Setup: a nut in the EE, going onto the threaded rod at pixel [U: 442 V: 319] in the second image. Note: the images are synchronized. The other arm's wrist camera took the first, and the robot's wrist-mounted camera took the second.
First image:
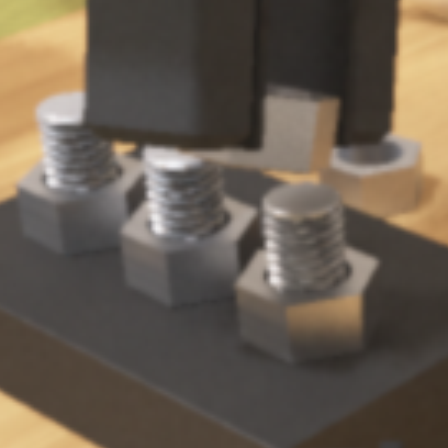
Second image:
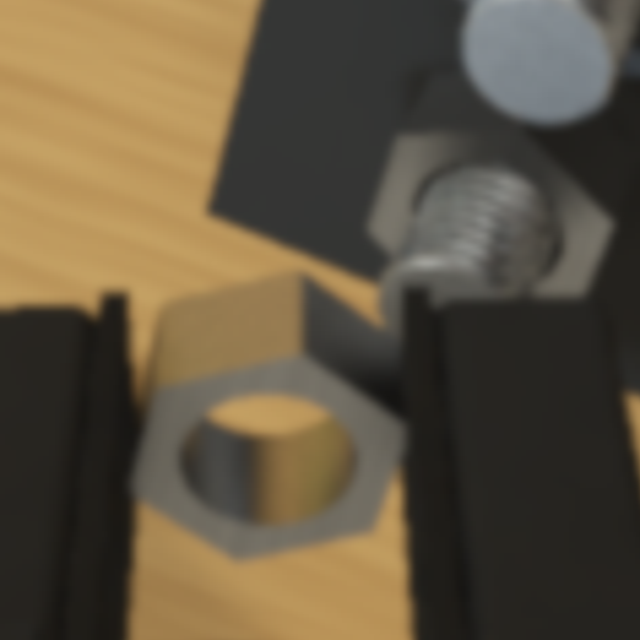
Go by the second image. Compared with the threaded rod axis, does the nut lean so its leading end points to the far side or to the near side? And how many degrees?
Far side, 7°
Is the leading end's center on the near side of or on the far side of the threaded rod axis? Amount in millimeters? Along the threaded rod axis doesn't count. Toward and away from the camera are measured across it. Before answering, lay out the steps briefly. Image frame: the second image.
The second image: leading end at (268, 371), threaded rod at (442, 319)
The first image: leading end at (253, 161), threaded rod at (302, 197)
Let g be the gap along the axis, d the offset away from the second image's camera, and s the offset to the right in the second image
s ≈ -6.9 mm
In the second image it looks 6.5 mm out along the axis: 0.68 g + 0.73 d + 0.03 s = 6.5
In the first image it looks 3.7 mm out along the axis: 0.9 g - 0.35 d + 0.24 s = 3.7
Solving: g = 7.0 mm, d = 2.7 mm
=> Far side, 2.7 mm
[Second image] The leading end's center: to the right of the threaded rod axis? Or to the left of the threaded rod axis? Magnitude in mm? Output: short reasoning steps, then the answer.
Leading end at (268, 371), threaded rod at (442, 319)
Gap along the axis ≈ 7.0 mm
Pushed straight on, it lands at (313, 290)
Its miss has a component of 127.7 px left
Scale that way ≈ 18.49 px/mm
Offset = 127.7 / 18.49 = 6.9 mm
=> Left, 6.9 mm
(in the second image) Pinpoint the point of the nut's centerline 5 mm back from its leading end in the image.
(268, 437)
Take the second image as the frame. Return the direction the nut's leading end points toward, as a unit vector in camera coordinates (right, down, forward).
[-0.01, -0.60, 0.80]
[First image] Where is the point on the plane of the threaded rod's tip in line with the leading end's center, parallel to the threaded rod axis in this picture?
(260, 227)
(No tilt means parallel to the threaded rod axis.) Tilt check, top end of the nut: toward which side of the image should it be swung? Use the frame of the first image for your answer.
Left
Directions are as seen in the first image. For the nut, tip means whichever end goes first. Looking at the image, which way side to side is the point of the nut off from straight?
Left
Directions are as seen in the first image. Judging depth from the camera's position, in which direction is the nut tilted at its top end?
Away from the camera's position
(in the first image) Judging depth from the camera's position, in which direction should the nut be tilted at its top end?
Toward the camera's position
